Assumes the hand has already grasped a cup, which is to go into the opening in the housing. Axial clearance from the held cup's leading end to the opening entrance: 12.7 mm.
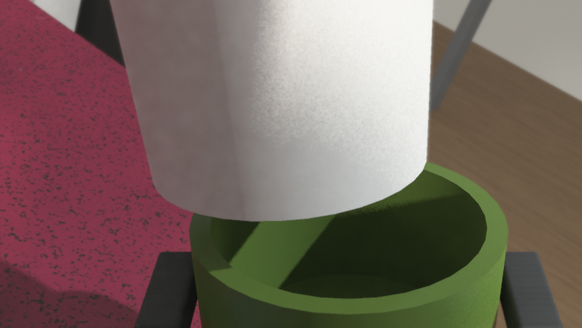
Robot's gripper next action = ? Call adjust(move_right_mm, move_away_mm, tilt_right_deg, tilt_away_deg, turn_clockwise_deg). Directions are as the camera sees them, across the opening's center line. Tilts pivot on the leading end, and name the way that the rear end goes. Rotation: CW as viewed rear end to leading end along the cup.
adjust(11.6, -1.8, 3, -3, 0)
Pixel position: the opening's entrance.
(348, 215)
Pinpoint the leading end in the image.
(291, 158)
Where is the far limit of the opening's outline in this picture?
(342, 158)
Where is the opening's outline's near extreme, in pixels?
(356, 298)
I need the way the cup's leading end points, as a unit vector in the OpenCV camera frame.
[0.05, 0.90, 0.43]
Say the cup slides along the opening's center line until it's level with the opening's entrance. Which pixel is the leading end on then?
(293, 212)
